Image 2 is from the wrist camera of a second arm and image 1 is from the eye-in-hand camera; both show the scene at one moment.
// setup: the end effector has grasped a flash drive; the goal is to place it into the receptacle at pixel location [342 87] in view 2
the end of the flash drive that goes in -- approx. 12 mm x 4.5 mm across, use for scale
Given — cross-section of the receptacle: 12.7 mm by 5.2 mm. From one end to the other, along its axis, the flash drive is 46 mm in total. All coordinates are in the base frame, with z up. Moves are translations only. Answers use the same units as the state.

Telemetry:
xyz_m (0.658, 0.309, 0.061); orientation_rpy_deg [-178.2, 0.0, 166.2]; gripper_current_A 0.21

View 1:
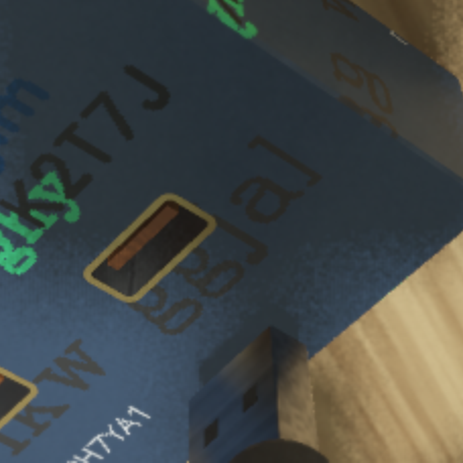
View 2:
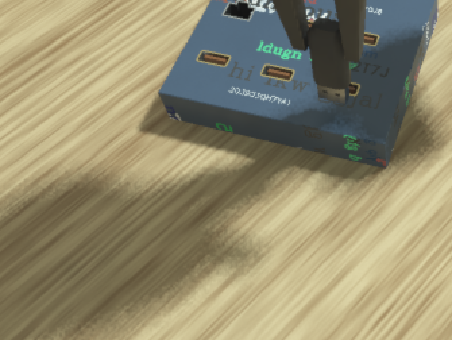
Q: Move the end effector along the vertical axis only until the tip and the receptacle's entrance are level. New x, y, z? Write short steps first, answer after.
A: Now at (0.658, 0.309, 0.061)
Move by (0.000, 0.000, -0.009)
x: 0.658 + 0.000 = 0.658
y: 0.309 + 0.000 = 0.309
z: 0.061 - 0.009 = 0.052
So: (0.658, 0.309, 0.052)

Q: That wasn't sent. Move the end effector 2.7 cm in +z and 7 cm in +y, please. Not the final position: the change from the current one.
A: (0.000, 0.070, 0.027)

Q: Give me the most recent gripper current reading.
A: 0.21 A
